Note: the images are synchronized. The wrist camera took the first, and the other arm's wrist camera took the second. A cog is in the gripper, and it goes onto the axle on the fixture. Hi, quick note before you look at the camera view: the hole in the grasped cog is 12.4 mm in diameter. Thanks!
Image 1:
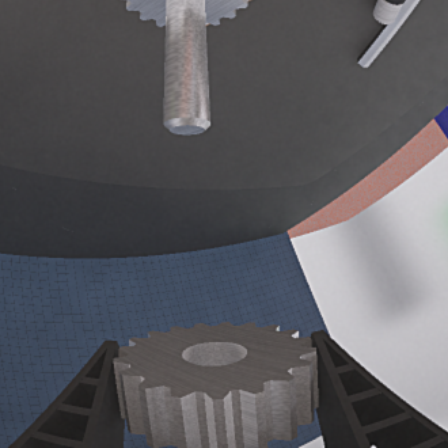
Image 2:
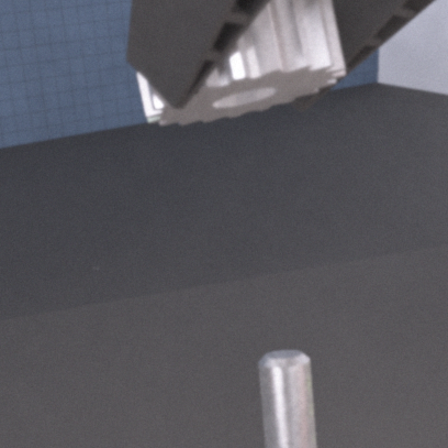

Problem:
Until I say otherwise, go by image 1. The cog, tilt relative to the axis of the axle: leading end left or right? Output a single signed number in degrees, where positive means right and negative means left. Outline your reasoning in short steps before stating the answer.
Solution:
Leading end at (214, 353)
10 mm back along its center line: (217, 389)
If it were straight, that would be at (217, 392)
The difference has a component of 0.6 px right
At about 5.23 px/mm, that's 0.6 / 5.23 = 0.1 mm
Its tail end leans asin(0.1 / 10) = 1° that way, so its leading end points left
Final answer: -1
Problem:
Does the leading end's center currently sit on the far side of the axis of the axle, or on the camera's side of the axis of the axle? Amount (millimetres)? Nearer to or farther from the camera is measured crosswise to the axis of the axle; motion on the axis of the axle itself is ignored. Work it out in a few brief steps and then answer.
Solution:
Image 1: leading end at (214, 353), axle at (187, 130)
Image 2: leading end at (245, 98), axle at (283, 354)
Let g be the gap along the axis, d the offset away from image 1's camera, and s the offset to the right in image 1
s ≈ 3.3 mm
In image 1 it looks 48.7 mm out along the axis: 0.96 g + 0.29 d - 0.01 s = 48.7
In image 2 it looks -3.3 mm across the axis (right is positive): -0.82 d - 0.57 s = -3.3
Solving: g = 50.2 mm, d = 1.7 mm
Final answer: 1.7 mm to the far side
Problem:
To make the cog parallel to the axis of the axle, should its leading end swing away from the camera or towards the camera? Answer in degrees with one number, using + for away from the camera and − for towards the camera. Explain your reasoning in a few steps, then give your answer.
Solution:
Leading end at (214, 353)
10 mm back along its center line: (217, 389)
If it were straight, that would be at (217, 392)
The difference has a component of 2.4 px away from the camera
At about 1.7 px/mm, that's 2.4 / 1.7 = 1.4 mm
Its tail end leans asin(1.4 / 10) = 8° that way, so its leading end points towards the camera
Final answer: 8
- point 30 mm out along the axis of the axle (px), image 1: (192, 266)
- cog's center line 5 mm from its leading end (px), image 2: (239, 71)
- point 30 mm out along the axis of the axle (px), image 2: (271, 204)
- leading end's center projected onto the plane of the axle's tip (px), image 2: (267, 357)
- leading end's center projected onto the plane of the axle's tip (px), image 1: (202, 132)
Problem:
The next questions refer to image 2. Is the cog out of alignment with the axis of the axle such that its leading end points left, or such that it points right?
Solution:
right
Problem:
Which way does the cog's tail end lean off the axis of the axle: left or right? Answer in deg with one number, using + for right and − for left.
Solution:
-7
